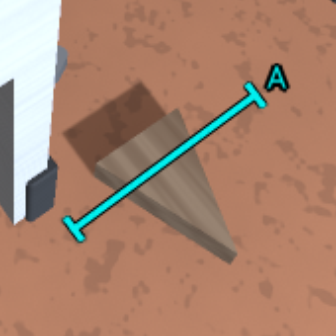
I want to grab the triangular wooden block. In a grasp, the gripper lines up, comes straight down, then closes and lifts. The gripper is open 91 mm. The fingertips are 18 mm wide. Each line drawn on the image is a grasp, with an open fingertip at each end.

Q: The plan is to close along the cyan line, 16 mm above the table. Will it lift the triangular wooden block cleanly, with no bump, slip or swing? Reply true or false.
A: false
